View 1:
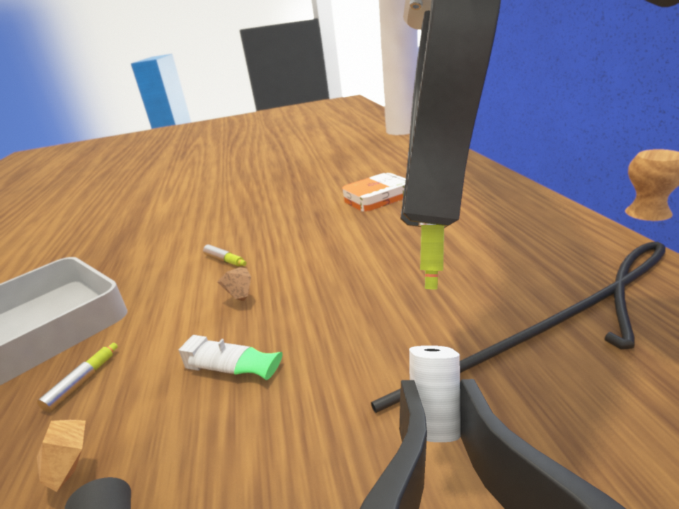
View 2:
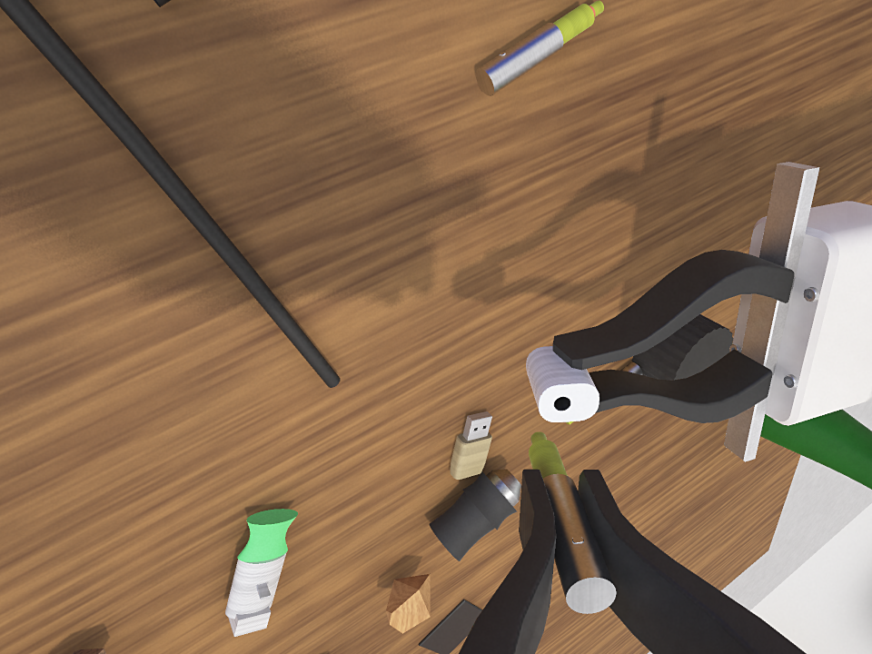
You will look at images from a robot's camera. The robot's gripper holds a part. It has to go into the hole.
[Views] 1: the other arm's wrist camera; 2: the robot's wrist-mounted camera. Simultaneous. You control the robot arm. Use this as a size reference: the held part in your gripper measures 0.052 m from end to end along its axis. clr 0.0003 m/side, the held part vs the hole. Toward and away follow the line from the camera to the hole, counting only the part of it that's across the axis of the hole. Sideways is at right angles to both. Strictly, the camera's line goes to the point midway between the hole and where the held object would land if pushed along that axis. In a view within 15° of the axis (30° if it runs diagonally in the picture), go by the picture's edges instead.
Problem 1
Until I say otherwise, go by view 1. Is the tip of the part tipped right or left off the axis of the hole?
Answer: left
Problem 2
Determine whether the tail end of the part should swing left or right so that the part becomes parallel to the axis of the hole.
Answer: left
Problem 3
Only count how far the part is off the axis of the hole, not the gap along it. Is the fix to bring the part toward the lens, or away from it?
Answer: Toward the lens, 10.9 mm.
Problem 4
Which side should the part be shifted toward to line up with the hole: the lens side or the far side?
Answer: the lens side
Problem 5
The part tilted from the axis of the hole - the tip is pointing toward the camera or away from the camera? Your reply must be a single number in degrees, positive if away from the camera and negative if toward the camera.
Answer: 0
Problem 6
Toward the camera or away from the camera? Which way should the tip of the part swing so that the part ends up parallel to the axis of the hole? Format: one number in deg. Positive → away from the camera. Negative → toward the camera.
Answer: 0
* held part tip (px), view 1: (431, 288)
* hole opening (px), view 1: (432, 350)
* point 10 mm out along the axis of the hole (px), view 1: (431, 318)
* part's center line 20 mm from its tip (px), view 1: (432, 230)
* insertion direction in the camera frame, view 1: [0.01, 1.00, -0.02]
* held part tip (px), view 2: (538, 437)
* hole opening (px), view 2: (562, 403)
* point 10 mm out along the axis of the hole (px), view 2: (569, 423)
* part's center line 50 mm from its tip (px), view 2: (588, 588)
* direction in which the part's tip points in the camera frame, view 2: [-0.03, -0.41, 0.91]
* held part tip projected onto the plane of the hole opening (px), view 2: (527, 400)
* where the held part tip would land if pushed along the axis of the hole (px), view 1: (431, 343)
